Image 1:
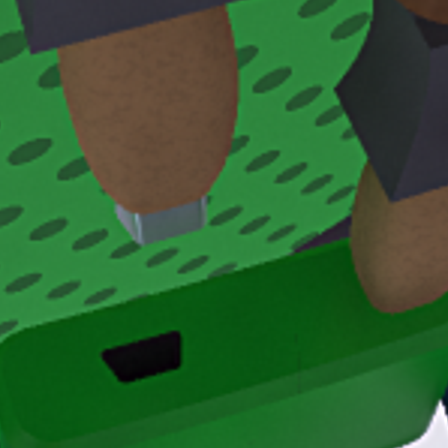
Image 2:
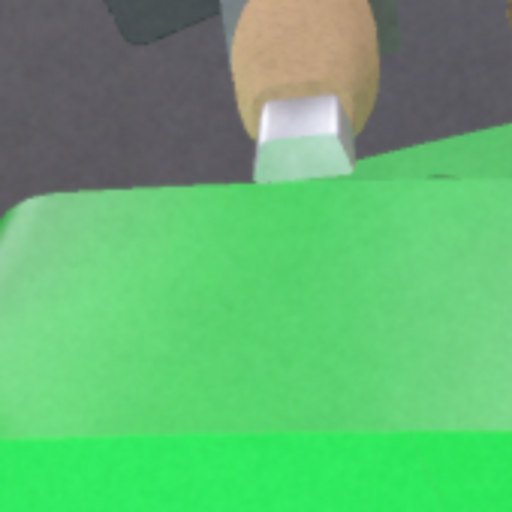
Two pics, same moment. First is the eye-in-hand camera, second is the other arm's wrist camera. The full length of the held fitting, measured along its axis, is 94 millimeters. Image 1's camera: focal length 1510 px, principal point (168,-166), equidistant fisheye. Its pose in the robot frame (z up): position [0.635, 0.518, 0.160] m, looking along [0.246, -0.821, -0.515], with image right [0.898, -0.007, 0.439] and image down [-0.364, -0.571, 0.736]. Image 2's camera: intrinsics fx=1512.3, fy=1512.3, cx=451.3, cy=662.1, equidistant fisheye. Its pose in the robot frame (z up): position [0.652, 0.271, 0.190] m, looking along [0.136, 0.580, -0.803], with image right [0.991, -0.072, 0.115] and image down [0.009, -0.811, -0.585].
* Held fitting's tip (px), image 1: (166,220)
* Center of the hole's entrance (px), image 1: (145,358)
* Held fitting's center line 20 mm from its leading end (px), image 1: (152,105)
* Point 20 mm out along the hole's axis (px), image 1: (148,269)
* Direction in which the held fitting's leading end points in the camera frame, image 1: [0.06, 0.70, 0.71]
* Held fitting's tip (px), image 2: (301,157)
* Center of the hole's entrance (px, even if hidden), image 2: (229,281)
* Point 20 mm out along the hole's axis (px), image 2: (264,162)
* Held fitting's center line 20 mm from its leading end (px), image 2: (305,72)
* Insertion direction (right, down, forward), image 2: [-0.02, 0.70, -0.71]
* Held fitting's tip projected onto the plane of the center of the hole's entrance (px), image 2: (265,304)
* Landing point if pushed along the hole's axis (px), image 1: (161,336)
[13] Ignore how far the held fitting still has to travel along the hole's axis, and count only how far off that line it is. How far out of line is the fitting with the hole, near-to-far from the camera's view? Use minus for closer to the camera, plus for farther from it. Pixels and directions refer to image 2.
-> +1.2 mm
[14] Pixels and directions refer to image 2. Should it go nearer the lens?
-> Yes
